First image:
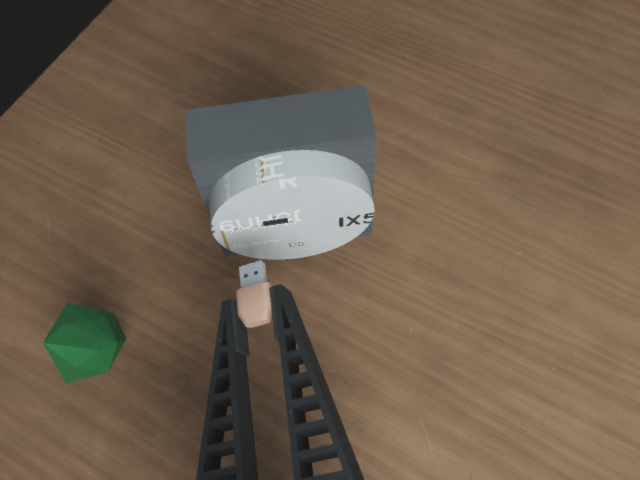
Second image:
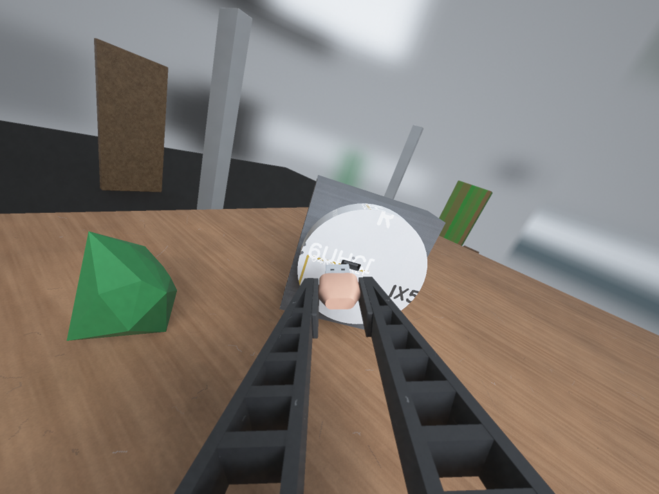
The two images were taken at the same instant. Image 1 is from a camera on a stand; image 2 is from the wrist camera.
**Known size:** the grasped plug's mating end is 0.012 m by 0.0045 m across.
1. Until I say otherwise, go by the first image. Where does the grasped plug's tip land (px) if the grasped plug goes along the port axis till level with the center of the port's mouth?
(247, 217)
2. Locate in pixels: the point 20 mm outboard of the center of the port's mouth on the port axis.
(279, 256)
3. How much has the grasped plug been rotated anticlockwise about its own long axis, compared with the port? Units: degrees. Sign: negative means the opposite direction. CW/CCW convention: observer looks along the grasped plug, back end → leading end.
19
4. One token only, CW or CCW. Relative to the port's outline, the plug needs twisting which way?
CW
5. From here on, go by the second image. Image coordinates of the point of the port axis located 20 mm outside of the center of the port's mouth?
(354, 281)
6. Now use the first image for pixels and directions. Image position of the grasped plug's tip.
(251, 264)
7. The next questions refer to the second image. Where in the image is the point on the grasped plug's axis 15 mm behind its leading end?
(338, 283)
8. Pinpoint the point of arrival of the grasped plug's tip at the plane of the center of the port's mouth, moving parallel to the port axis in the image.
(335, 247)
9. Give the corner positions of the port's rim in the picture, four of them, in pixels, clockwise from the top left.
(342, 259), (361, 264), (358, 271), (339, 266)
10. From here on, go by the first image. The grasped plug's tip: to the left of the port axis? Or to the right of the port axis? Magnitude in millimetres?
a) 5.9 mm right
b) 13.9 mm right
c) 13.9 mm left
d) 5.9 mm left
c
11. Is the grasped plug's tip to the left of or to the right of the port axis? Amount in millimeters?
13.9 mm left
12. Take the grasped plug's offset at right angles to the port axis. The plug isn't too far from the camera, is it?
No, it isn't.
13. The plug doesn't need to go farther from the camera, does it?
Yes, it does.
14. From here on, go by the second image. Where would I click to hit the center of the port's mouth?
(350, 265)
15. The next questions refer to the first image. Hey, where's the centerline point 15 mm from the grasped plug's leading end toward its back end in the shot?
(254, 293)
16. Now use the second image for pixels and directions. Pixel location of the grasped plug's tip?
(337, 267)
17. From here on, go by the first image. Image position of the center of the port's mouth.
(275, 222)
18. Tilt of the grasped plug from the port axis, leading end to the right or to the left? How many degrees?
0°
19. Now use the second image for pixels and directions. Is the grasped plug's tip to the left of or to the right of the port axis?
Left
